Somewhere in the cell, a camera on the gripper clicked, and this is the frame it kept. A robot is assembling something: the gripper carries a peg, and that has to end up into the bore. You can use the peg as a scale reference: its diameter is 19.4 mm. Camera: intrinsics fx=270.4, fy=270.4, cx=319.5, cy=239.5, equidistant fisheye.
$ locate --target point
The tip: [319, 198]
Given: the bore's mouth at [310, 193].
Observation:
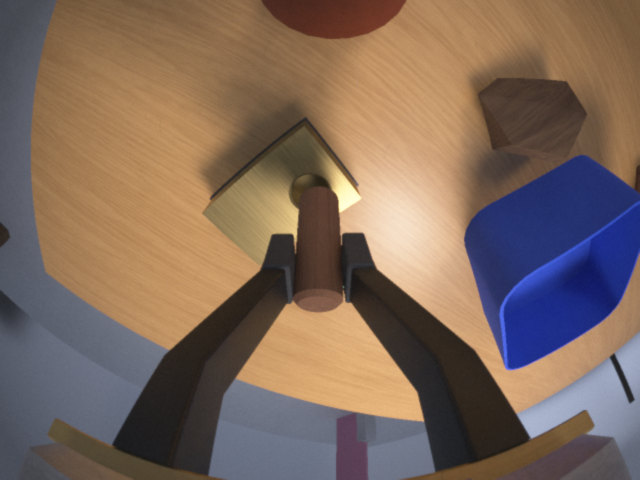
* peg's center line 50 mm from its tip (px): [318, 290]
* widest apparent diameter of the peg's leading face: 31 px
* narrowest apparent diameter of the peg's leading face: 22 px
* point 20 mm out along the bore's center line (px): [310, 212]
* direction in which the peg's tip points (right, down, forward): [0.00, -0.80, 0.60]
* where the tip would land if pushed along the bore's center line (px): [318, 195]
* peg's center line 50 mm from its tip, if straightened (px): [322, 263]

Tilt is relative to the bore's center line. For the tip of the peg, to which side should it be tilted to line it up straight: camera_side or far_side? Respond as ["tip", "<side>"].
["tip", "far_side"]

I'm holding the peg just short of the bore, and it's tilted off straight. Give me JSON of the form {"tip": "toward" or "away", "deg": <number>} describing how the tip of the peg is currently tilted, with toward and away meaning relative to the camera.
{"tip": "toward", "deg": 18}

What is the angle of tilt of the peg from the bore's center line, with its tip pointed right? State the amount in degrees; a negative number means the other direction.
2

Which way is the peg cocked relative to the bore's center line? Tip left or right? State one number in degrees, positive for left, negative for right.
-2

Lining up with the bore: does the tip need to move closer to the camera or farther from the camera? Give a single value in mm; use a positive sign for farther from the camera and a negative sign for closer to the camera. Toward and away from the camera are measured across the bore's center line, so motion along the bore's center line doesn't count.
-1.1

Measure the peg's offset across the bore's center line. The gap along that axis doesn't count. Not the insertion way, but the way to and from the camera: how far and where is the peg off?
1.1 mm too far from the camera
